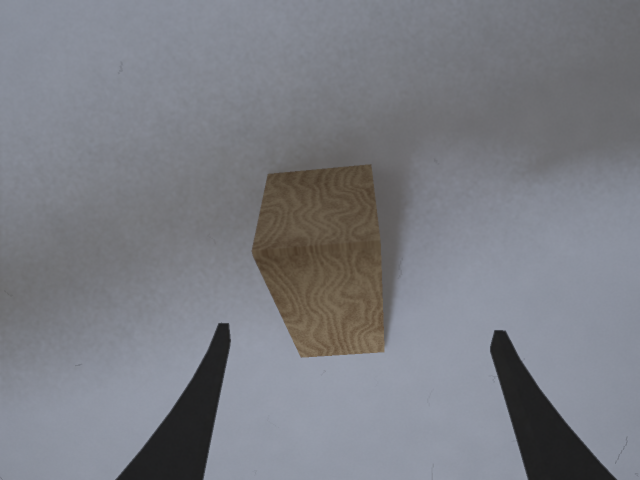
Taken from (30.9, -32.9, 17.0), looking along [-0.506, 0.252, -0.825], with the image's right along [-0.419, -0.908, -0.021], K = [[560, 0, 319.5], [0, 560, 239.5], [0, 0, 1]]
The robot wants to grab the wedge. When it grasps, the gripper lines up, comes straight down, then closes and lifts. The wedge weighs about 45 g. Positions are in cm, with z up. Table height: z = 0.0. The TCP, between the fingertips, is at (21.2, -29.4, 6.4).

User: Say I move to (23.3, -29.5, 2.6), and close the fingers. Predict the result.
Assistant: It slips out as the fingers close.

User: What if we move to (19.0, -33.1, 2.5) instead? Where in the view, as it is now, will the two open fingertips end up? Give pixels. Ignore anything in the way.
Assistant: (384, 260) and (597, 265)

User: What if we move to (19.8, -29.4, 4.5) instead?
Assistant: (263, 320) and (490, 326)

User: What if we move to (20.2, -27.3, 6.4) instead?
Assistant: (184, 378) and (429, 385)

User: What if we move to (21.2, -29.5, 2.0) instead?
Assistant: (254, 235) and (464, 241)

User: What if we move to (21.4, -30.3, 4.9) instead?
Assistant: (264, 281) and (511, 288)
